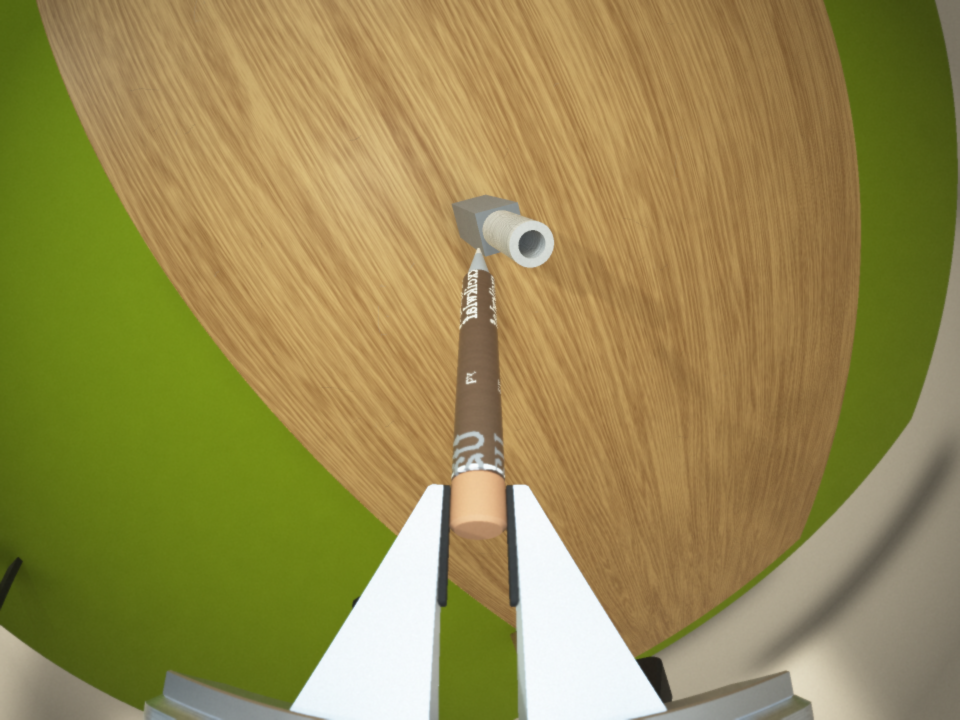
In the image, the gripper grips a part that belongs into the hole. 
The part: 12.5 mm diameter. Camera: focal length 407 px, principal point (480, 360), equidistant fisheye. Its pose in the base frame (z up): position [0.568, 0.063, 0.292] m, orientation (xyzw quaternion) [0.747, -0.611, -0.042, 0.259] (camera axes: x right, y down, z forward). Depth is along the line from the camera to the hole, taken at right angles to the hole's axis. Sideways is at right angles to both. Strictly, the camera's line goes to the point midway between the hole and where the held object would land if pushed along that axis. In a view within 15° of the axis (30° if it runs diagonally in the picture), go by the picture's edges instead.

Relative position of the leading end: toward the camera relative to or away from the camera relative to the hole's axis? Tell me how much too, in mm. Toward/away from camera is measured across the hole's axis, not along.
Toward, 22.1 mm
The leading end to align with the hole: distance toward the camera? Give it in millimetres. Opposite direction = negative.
-22.1
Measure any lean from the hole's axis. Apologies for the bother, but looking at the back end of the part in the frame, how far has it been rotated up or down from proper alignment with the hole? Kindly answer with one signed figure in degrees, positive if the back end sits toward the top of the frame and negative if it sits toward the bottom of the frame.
-21°
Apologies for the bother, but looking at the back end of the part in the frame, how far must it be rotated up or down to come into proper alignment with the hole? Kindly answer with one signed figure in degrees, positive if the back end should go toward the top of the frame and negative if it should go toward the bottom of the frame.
+21°
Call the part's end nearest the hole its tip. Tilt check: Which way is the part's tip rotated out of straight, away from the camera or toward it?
The tip is rotated 4° away from the camera.
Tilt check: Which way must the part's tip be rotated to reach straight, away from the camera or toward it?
The tip must be rotated 4° toward the camera.
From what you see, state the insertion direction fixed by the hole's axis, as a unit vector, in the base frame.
[0.00, 0.00, -1.00]
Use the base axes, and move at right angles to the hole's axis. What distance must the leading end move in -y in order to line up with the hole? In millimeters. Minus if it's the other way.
25.3
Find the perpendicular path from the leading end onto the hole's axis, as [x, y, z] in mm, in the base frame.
[7.5, -25.3, 0.0]
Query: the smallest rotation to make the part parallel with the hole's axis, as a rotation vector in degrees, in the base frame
[10, 19, 0]
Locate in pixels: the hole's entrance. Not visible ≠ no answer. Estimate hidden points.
(532, 244)
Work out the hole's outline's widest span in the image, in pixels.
29 px
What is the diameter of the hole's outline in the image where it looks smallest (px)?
27 px
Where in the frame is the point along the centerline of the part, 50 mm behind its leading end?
(478, 315)
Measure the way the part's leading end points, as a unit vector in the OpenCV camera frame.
[0.00, -0.68, 0.74]
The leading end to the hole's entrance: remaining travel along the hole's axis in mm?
2.7 mm
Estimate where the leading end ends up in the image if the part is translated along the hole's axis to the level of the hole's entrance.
(477, 248)
